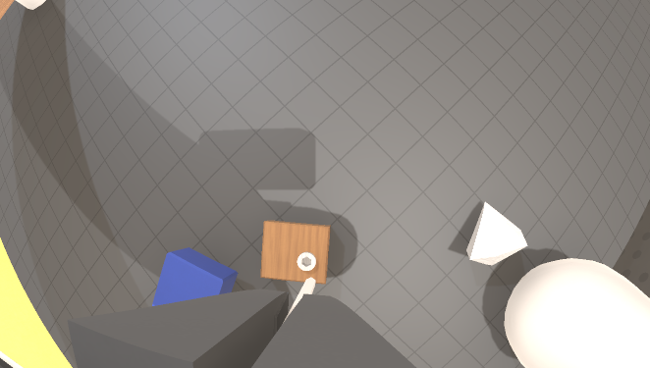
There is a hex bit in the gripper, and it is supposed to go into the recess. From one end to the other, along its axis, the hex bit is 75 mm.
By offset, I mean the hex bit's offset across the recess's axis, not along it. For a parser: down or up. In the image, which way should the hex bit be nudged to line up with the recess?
up
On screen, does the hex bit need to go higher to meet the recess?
Yes
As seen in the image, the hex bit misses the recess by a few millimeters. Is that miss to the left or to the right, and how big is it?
To the right, 5 mm
